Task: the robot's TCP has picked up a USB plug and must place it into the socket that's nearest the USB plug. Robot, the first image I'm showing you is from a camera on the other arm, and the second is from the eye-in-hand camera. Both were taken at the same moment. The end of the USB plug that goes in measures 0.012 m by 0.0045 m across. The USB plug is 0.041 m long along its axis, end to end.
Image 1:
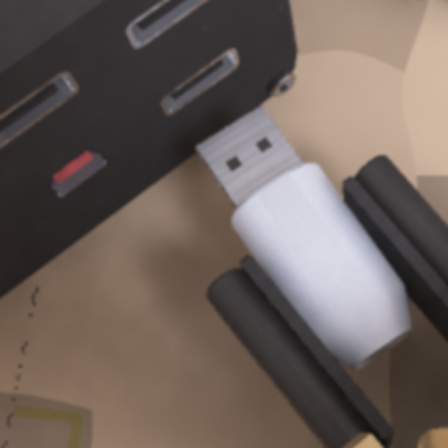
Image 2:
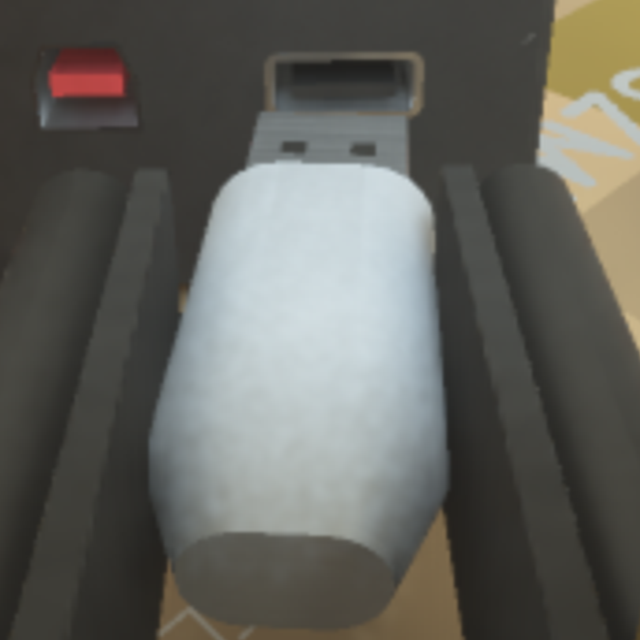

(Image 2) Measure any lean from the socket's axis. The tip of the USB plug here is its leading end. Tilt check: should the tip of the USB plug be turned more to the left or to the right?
left

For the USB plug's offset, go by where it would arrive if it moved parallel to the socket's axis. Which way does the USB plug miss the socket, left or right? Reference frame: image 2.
left

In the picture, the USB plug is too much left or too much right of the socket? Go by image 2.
Too much left
